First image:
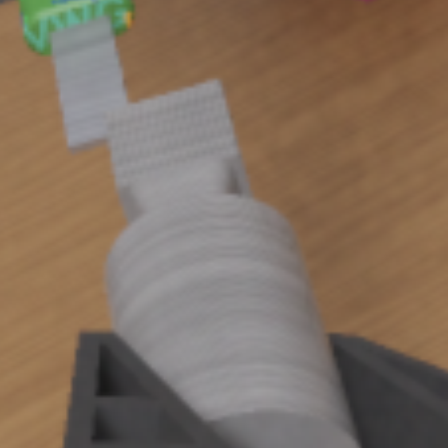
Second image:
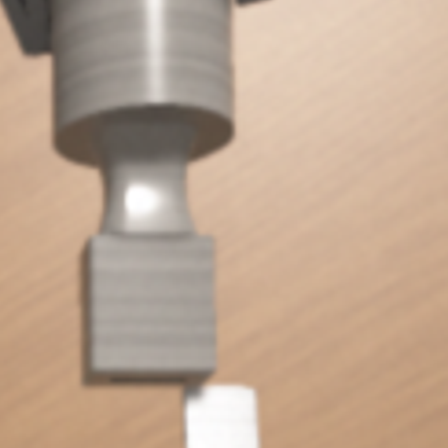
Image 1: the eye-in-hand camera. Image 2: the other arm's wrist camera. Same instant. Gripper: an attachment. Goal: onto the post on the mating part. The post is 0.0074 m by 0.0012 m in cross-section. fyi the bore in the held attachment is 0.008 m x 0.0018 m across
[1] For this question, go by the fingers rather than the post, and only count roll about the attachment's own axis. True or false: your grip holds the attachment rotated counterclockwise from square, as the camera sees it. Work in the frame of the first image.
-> True

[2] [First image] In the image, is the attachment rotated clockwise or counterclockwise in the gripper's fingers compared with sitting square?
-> counterclockwise

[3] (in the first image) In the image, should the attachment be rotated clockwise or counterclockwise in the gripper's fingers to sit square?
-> clockwise

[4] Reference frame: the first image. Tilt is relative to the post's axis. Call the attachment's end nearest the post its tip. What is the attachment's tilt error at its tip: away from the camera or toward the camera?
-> The tip is off by 7° away from the camera.

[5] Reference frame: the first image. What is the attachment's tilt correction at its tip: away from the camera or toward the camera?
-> The tip needs 7° toward the camera.

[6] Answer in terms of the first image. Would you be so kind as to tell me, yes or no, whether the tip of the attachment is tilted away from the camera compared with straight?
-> Yes

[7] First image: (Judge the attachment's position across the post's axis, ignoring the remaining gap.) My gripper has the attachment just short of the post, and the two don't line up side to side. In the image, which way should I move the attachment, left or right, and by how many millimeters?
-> Left, 7.4 mm

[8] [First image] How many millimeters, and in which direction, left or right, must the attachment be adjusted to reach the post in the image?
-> 7.4 mm, left

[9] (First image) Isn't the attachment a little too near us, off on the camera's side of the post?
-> Yes

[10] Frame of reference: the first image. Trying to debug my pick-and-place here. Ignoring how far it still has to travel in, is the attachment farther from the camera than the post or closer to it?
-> Closer

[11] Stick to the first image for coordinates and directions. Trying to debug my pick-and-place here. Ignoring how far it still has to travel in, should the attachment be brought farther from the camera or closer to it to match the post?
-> Farther
